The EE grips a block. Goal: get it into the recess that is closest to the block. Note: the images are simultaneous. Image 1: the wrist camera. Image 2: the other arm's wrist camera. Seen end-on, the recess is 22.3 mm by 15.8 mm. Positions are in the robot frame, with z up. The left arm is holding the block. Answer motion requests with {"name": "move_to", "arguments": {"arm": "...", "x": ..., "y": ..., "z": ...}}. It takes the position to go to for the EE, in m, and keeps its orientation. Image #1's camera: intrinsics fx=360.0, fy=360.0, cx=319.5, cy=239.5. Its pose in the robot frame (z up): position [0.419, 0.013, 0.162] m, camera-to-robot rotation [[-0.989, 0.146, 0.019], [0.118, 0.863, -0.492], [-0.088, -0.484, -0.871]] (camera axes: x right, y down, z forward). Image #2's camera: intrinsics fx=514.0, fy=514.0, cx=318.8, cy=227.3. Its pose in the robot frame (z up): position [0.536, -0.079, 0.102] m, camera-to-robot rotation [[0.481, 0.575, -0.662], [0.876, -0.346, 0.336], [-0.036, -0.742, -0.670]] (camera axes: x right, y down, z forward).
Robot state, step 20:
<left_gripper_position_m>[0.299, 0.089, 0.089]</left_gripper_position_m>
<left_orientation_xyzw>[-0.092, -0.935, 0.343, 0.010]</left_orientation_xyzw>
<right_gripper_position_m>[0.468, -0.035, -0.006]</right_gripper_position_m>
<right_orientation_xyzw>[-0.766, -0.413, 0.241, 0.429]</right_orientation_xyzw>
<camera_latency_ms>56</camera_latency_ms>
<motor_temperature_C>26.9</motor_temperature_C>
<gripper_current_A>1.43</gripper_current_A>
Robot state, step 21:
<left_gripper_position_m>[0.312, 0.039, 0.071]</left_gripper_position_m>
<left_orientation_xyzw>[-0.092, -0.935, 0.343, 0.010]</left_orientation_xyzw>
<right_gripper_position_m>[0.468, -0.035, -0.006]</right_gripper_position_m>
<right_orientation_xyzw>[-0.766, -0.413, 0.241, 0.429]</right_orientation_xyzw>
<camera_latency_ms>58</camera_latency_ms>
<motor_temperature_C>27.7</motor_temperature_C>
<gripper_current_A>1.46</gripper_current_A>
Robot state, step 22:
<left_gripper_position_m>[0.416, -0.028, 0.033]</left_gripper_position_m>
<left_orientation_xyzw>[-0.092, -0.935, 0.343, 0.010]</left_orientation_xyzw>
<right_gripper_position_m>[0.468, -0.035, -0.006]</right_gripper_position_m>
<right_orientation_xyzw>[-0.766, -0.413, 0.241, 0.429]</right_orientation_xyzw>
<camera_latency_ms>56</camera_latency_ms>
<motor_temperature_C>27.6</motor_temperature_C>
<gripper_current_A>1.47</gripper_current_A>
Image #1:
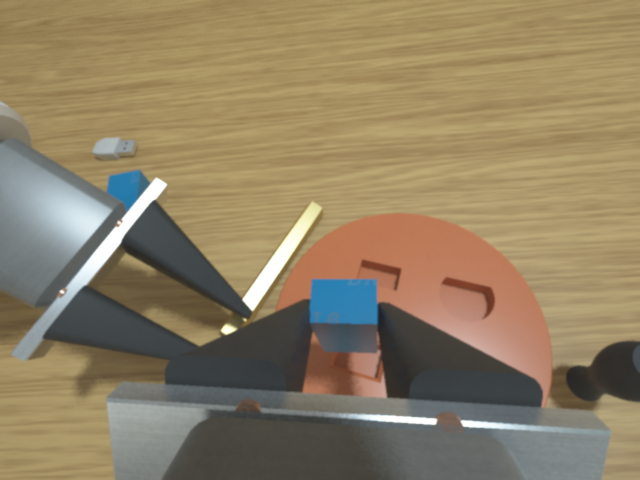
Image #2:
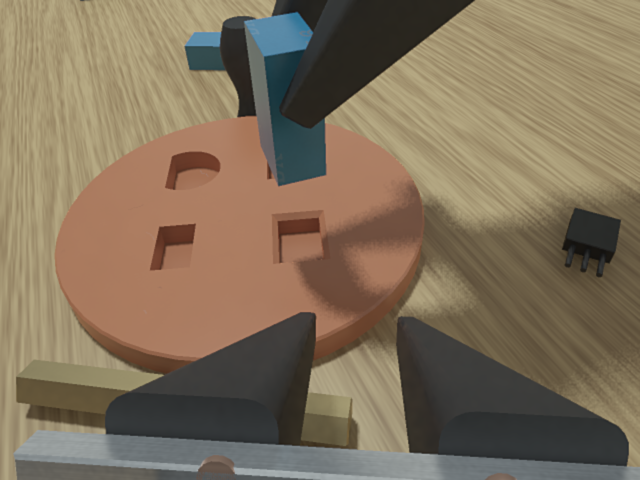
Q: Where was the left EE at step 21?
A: [0.312, 0.039, 0.071]
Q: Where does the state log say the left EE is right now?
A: [0.416, -0.028, 0.033]
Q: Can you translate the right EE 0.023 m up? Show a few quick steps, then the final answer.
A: Now at [0.468, -0.035, -0.006]
Move by [0.000, 0.000, 0.023]
x: 0.468 + 0.000 = 0.468
y: -0.035 + 0.000 = -0.035
z: -0.006 + 0.023 = 0.017
=> {"name": "move_to", "arguments": {"arm": "right", "x": 0.468, "y": -0.035, "z": 0.017}}
